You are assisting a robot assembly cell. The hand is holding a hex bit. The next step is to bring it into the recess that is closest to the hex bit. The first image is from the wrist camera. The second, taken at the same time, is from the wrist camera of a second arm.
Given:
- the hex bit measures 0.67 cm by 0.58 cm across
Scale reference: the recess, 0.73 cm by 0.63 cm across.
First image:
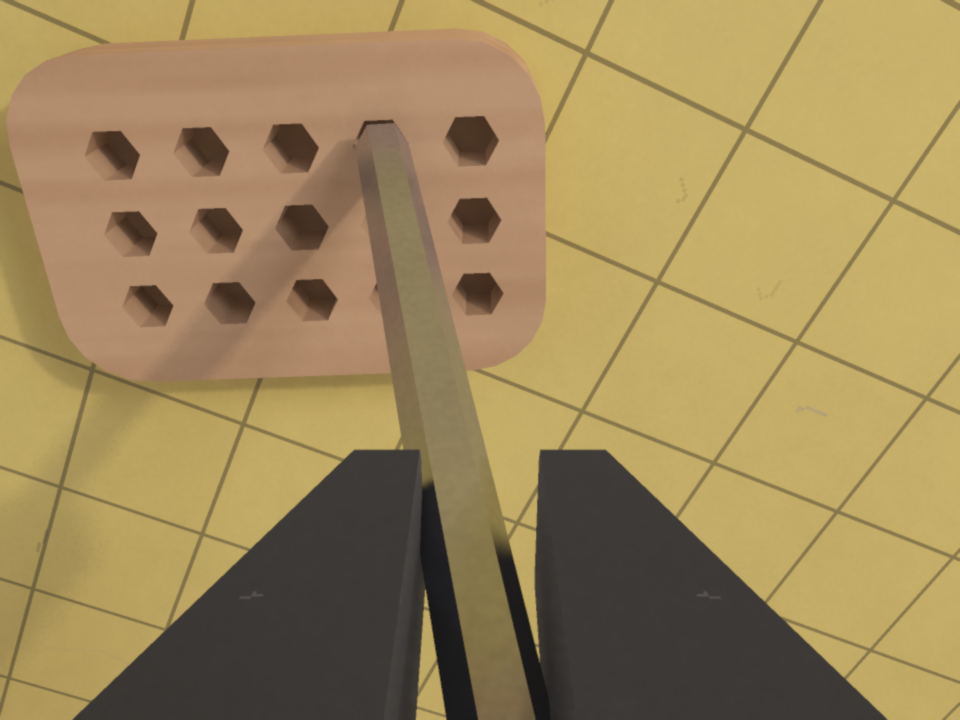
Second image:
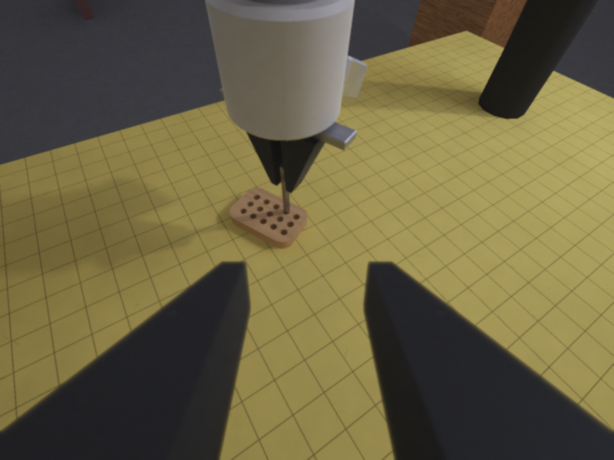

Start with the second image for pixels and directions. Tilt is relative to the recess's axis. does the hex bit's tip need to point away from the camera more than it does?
no
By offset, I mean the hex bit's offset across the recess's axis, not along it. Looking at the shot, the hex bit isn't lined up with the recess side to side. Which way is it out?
Right
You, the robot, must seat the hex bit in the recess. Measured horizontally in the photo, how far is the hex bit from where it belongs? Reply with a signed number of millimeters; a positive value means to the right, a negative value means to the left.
+0.8 mm
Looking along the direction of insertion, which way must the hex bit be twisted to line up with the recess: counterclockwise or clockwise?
counterclockwise
